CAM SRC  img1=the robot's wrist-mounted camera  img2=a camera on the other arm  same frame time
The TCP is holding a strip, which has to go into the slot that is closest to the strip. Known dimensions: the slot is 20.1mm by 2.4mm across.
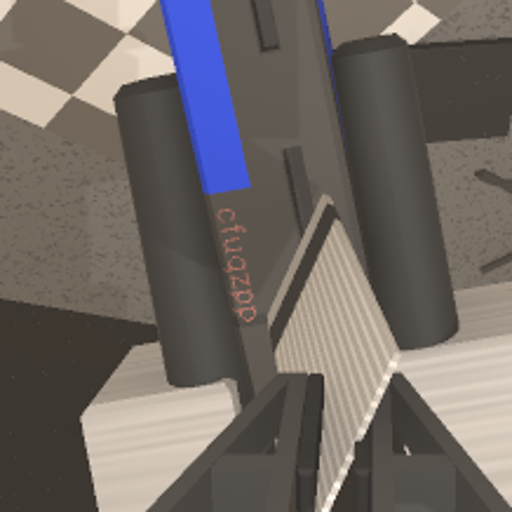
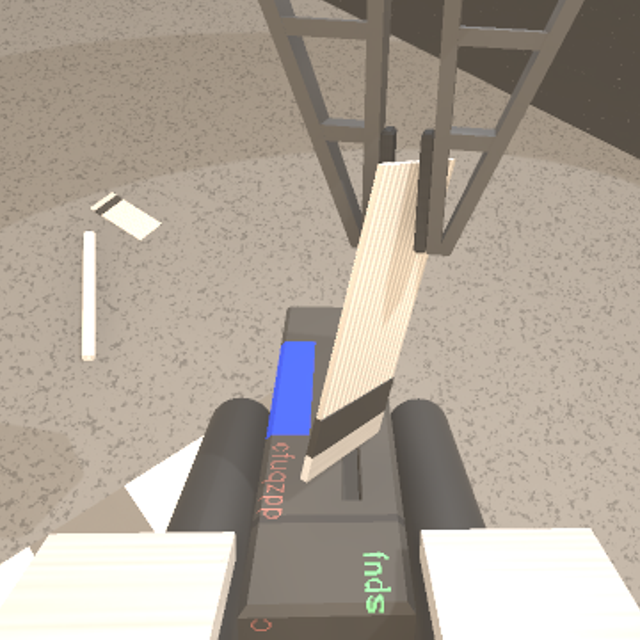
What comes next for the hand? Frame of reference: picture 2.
Tilt the strip's rear end 11° left, pivoting on its tip. Twist it 36° counterclockwise, as seen from its rear end. Move the strip 1.3 mm right and 4.2 mm away from the camera. Then guide it straight in.
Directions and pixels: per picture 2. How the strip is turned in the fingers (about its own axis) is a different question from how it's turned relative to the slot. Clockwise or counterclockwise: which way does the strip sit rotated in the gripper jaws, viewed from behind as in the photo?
Clockwise
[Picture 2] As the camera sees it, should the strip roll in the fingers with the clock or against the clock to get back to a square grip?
against the clock
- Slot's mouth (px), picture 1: (304, 217)
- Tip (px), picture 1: (298, 256)
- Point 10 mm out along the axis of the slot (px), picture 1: (298, 247)
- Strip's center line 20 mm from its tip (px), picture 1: (317, 323)
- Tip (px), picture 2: (342, 453)
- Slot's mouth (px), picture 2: (350, 455)
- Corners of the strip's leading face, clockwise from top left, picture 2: (300, 478), (372, 428), (378, 431), (306, 482)
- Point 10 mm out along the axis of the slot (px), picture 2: (352, 400)
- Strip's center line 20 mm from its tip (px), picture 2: (374, 333)
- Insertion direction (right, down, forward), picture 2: [-0.05, 0.90, 0.42]
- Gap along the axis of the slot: 3.4 mm
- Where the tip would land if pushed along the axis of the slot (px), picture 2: (341, 472)
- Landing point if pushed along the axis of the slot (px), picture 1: (300, 245)
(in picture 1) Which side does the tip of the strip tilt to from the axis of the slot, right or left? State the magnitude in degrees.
10° left
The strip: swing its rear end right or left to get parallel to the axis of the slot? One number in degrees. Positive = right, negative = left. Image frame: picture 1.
-10
